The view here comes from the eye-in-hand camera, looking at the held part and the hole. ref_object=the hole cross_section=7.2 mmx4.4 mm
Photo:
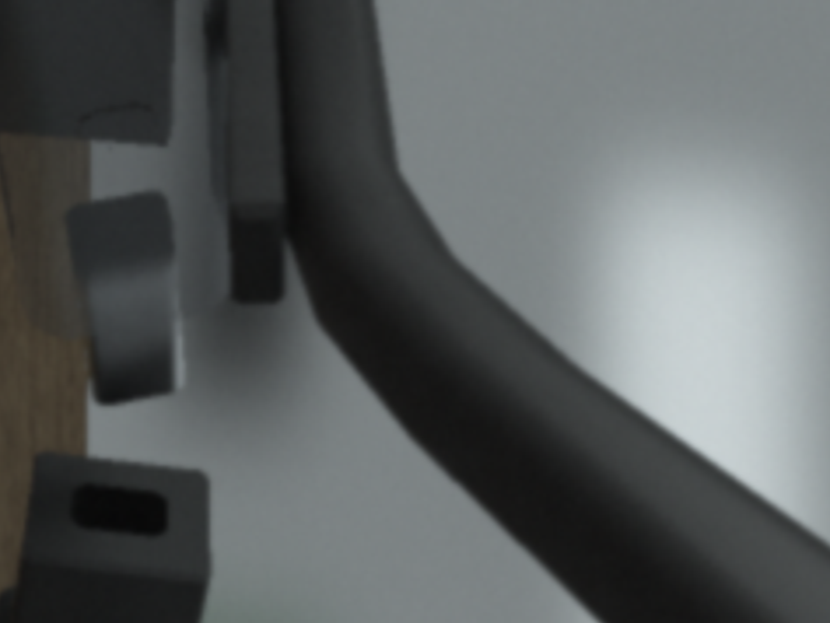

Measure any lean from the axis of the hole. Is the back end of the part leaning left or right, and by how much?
Left, 9°
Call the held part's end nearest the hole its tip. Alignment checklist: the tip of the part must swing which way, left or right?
left
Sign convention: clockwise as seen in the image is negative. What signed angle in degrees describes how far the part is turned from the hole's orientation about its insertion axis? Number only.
12
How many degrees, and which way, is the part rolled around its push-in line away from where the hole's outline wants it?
12° counterclockwise.
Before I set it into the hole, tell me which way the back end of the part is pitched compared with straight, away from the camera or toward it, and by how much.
Toward the camera by 18°
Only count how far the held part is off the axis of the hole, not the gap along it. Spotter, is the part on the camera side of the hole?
No
